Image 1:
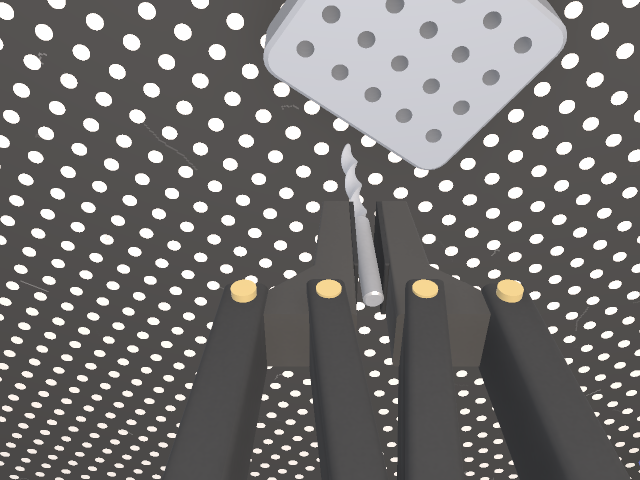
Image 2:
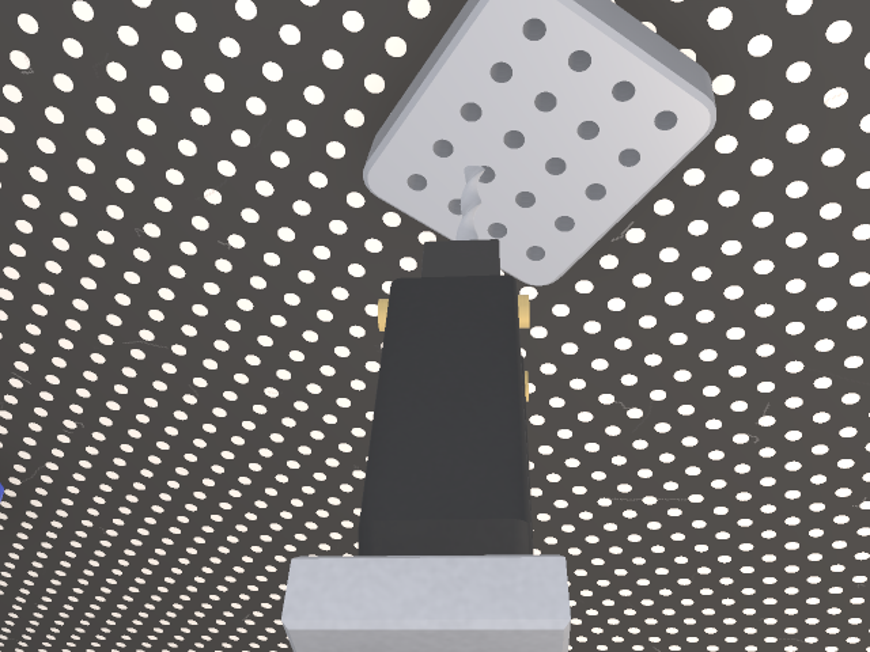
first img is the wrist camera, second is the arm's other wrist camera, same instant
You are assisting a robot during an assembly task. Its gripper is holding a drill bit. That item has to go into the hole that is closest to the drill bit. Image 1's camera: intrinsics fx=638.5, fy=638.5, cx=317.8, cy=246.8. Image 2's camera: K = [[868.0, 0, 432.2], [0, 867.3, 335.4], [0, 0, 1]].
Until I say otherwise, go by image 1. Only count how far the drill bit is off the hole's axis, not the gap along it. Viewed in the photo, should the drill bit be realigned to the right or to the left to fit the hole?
Left
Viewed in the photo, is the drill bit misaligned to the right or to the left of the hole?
Right
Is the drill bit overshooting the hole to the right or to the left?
right
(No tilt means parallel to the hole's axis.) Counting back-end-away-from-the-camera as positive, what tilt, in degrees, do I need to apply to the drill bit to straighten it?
2 degrees
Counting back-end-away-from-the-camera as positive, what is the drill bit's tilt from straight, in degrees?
-2 degrees
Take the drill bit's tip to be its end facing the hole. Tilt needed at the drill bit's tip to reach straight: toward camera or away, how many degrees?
Toward, 2°
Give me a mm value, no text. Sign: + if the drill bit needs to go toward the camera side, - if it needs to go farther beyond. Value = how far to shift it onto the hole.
2.4
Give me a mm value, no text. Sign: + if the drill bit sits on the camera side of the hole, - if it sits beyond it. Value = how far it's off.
-2.4
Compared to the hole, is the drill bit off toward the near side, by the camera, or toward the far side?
Toward the far side, 2.4 mm.
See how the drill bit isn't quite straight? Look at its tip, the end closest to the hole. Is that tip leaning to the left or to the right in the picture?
Left
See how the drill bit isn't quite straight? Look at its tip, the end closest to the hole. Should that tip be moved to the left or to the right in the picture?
Right
